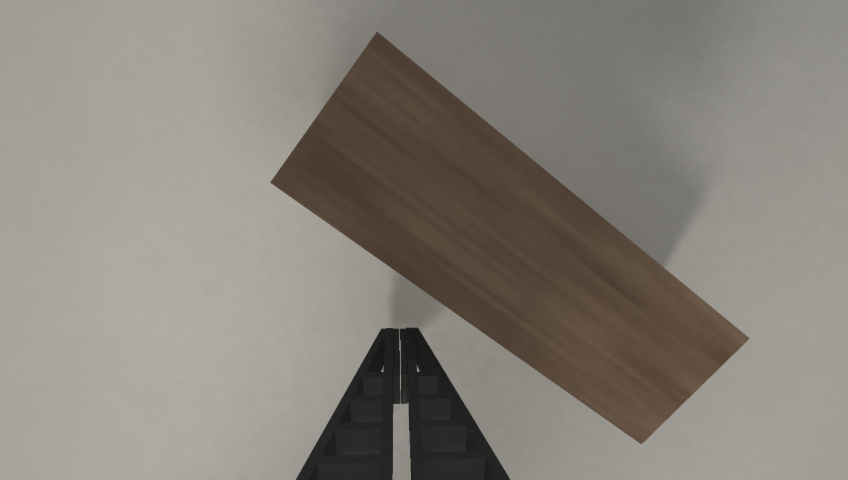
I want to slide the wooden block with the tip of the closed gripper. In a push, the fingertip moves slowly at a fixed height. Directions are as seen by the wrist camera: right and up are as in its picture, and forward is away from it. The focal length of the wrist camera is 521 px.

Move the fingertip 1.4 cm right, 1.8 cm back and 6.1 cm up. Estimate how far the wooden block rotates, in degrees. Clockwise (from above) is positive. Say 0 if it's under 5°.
34

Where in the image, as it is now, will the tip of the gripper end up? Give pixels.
[448, 132]

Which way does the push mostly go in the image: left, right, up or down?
up

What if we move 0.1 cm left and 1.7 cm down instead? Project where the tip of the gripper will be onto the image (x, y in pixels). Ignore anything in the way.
[398, 393]

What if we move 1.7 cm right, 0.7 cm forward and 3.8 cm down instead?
[451, 453]

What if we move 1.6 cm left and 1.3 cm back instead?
[343, 348]

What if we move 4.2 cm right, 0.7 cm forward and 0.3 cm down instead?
[529, 346]
